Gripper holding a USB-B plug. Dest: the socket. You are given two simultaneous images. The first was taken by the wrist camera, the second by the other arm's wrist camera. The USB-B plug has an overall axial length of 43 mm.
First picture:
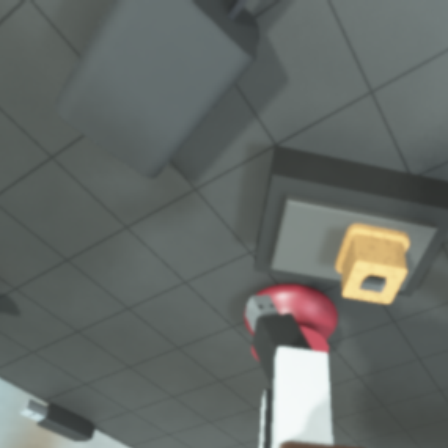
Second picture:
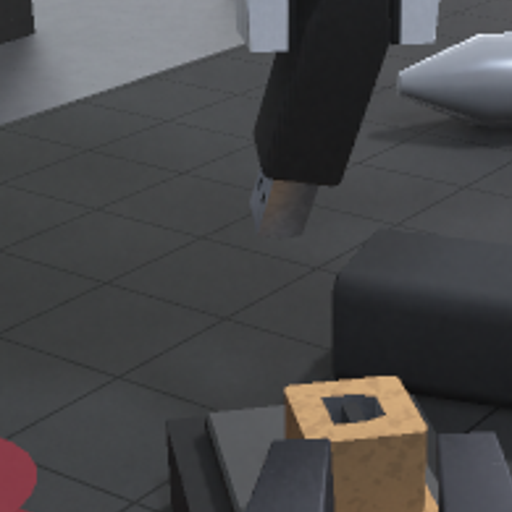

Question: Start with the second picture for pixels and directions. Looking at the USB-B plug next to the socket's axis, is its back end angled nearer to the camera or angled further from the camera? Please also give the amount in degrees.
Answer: 18° nearer
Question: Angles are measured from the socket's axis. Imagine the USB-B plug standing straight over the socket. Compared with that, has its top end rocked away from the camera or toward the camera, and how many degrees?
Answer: Toward the camera, 18 degrees.
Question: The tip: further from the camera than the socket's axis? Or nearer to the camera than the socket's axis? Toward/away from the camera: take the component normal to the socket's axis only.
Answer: Further
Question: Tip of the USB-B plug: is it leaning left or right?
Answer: Left.
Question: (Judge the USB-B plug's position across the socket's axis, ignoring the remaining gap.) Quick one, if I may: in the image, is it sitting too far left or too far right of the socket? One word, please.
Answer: left
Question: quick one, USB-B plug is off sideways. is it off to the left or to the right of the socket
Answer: to the left
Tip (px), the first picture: (258, 304)
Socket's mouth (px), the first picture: (373, 283)
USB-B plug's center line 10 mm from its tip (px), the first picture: (269, 325)
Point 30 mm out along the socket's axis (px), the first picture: (380, 357)
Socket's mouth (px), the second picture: (354, 408)
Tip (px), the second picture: (276, 222)
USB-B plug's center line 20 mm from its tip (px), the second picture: (309, 116)
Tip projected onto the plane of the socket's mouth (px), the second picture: (278, 304)
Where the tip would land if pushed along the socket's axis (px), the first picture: (261, 272)
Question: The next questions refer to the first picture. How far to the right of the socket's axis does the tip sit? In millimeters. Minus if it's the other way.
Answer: -36.6
